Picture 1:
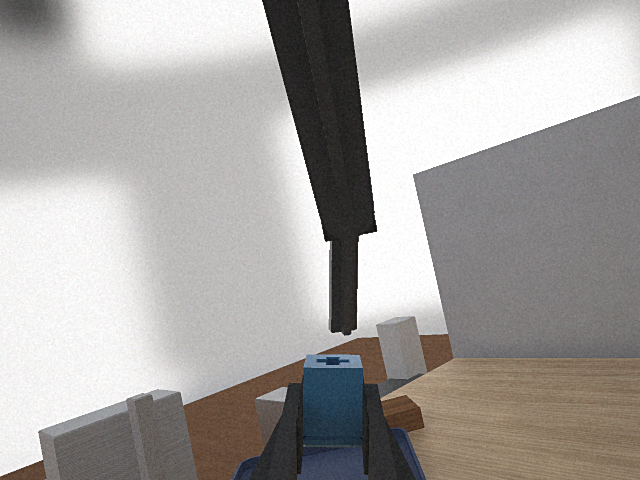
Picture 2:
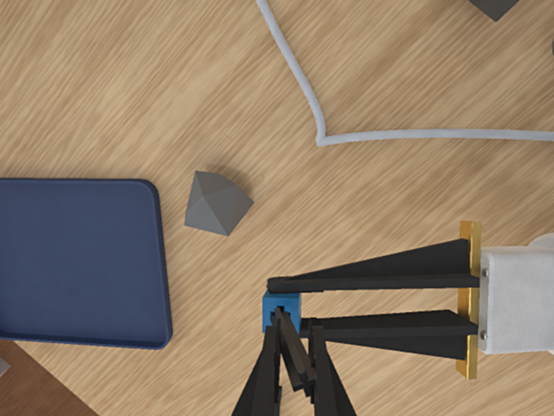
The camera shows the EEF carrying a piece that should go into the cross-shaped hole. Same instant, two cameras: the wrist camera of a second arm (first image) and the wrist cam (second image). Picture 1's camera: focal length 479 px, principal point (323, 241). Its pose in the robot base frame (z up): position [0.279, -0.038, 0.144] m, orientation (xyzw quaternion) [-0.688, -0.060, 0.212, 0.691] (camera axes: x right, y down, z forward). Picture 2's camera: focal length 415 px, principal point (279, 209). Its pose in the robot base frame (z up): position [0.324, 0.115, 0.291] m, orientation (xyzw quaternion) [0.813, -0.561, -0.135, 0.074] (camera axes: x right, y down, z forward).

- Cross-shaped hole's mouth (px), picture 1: (333, 360)
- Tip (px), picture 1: (342, 330)
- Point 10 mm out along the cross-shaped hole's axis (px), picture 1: (333, 329)
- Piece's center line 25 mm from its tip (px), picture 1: (343, 254)
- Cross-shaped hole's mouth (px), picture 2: (280, 316)
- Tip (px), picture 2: (278, 316)
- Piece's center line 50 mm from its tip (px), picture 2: (297, 361)
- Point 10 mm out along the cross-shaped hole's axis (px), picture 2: (278, 322)
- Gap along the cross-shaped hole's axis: 10 mm
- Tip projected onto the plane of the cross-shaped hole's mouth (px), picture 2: (281, 309)
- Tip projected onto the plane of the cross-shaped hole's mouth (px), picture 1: (342, 361)
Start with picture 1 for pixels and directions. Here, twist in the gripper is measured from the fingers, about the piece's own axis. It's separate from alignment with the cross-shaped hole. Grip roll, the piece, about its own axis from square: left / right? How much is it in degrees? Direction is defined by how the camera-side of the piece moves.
Right, 18°
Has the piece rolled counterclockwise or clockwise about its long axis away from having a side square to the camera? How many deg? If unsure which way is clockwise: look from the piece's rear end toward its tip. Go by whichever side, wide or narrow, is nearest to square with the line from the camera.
Counterclockwise, 20°
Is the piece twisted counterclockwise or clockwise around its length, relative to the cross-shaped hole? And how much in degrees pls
Counterclockwise, 18°
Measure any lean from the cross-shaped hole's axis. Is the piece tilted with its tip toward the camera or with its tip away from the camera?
It's tilted 13° with its tip away from the camera.
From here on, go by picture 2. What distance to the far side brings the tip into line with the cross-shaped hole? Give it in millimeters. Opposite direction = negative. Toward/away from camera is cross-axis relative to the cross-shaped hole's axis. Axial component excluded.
3
